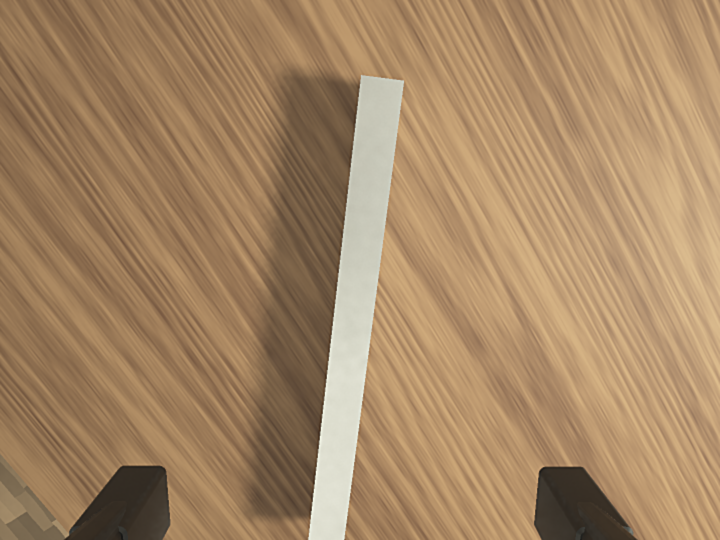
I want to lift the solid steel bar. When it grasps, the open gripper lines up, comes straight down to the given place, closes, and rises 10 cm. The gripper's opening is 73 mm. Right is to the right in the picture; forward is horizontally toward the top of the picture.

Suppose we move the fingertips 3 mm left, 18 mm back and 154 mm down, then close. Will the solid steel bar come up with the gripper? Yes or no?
Yes

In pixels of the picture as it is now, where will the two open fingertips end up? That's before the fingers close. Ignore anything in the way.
[279, 330] and [418, 331]

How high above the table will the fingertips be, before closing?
10 mm

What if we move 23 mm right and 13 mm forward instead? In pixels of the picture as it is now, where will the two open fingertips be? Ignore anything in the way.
[282, 434] and [657, 436]

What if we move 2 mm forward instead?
[168, 485] and [536, 486]

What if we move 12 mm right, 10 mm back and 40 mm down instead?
[268, 431] and [523, 432]
